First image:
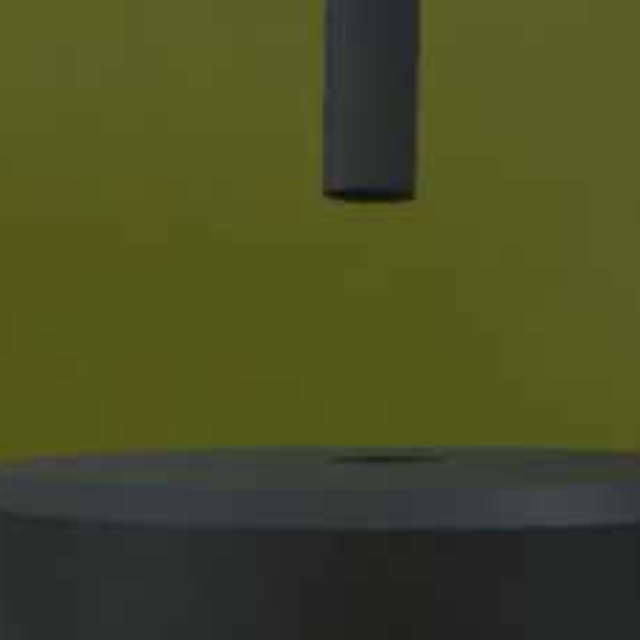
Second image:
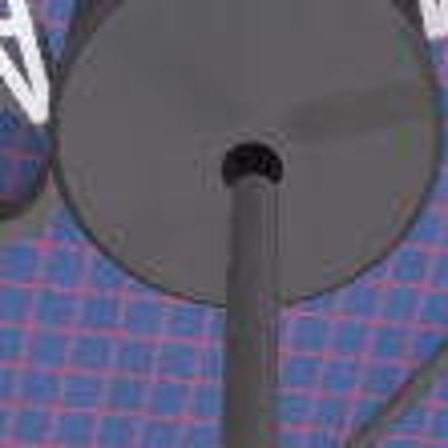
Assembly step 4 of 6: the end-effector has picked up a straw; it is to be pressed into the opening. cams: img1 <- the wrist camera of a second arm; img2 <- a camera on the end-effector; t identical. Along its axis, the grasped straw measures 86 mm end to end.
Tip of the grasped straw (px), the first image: (369, 195)
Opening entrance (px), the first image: (388, 459)
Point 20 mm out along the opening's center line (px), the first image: (388, 87)
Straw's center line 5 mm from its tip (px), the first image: (370, 97)
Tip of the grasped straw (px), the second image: (253, 195)
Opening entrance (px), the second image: (251, 169)
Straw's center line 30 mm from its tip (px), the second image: (251, 360)
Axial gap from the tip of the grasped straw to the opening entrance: 14.0 mm
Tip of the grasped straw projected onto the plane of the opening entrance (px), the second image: (253, 140)
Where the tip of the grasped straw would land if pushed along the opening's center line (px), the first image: (369, 462)

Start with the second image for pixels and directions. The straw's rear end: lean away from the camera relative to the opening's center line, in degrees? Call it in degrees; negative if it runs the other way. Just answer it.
4

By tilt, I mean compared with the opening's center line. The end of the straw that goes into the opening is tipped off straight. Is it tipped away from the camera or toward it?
toward

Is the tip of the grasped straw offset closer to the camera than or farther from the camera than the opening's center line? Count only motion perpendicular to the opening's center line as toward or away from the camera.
Closer

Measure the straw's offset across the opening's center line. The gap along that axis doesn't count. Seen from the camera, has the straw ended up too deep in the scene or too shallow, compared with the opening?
Too shallow

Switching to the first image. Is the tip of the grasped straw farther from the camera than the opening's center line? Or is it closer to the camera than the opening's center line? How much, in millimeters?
Closer, 3.5 mm

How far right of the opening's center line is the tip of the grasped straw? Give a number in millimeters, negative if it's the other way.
-1.1
